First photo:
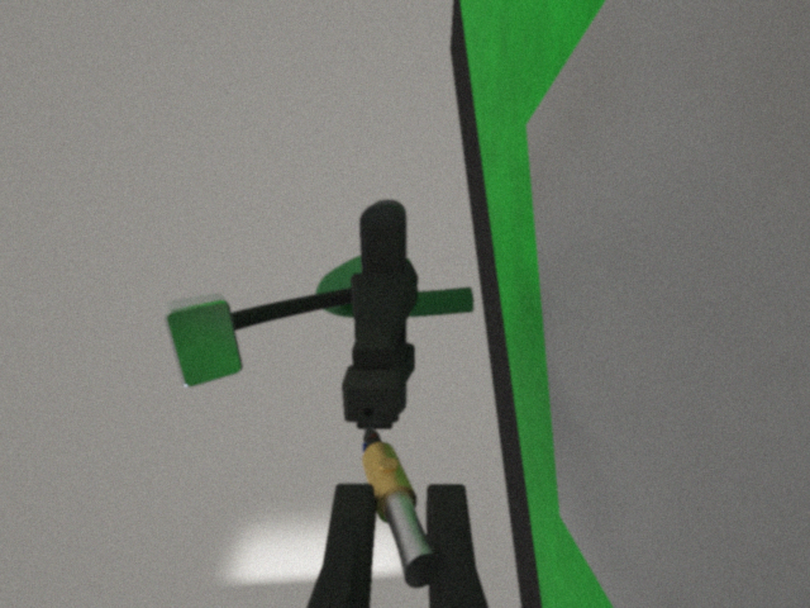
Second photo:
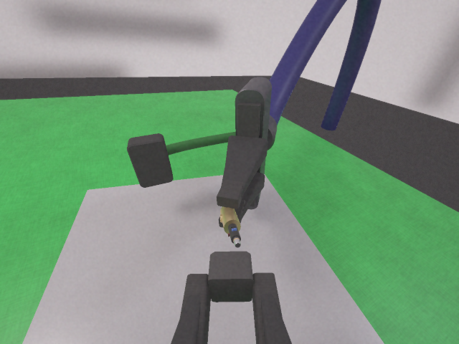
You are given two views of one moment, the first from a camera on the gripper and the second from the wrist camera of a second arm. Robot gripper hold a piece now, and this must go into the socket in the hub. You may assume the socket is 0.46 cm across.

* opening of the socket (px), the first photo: (368, 412)
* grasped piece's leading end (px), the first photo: (368, 429)
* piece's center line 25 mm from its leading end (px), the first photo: (382, 465)
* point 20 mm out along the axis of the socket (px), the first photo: (362, 444)
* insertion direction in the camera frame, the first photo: [0.01, -0.33, 0.94]
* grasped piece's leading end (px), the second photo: (237, 245)
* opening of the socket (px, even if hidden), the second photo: (237, 260)
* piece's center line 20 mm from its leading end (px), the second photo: (232, 227)
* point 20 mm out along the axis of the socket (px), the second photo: (236, 231)
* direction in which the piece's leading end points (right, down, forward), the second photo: [0.16, 0.29, -0.95]
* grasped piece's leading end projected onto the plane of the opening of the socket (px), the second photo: (238, 261)
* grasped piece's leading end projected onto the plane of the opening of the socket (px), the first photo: (371, 413)

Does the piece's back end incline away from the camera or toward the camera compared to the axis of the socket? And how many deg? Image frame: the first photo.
toward, 13°

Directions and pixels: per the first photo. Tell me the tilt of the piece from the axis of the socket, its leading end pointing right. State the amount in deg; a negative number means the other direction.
-16

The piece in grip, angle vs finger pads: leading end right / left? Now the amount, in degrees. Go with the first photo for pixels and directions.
left, 18°

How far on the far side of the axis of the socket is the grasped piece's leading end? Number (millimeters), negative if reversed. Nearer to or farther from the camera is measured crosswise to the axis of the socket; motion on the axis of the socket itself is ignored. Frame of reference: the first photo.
0.4
